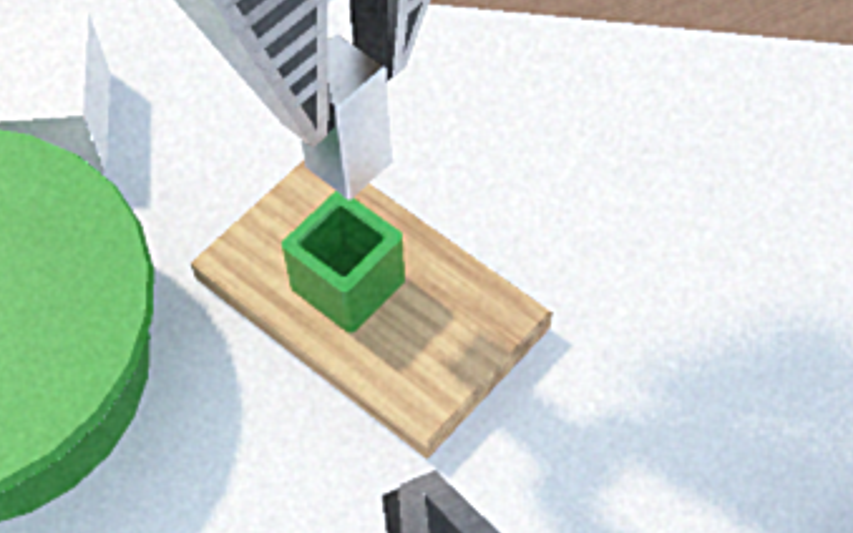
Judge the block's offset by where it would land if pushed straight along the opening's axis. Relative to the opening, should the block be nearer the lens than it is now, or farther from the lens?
Nearer
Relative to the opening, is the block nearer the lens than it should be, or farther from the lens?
Farther
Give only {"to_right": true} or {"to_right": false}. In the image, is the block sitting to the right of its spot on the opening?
{"to_right": true}
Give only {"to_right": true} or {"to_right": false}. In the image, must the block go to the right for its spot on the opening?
{"to_right": false}
